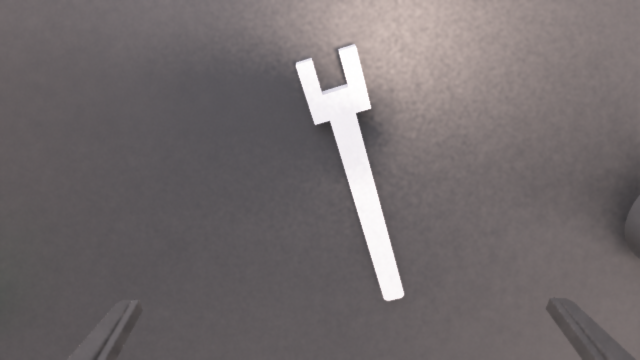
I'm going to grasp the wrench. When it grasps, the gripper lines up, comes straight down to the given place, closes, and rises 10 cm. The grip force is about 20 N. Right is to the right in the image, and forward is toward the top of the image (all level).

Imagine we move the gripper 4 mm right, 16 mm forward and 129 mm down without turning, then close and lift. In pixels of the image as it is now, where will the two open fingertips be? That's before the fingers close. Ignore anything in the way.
[239, 109] and [434, 109]

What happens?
It's held firmly, and lifts cleanly.

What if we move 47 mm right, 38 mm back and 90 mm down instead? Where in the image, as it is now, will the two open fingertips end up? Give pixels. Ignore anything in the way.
[318, 228] and [522, 228]

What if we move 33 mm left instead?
[16, 305] and [423, 303]

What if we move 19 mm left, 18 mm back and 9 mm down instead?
[106, 326] and [456, 324]

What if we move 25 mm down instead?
[174, 246] and [504, 245]

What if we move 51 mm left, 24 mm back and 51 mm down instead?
[81, 255] and [342, 255]

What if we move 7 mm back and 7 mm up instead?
[136, 345] and [554, 342]

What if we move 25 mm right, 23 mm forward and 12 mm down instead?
[234, 207] and [637, 206]
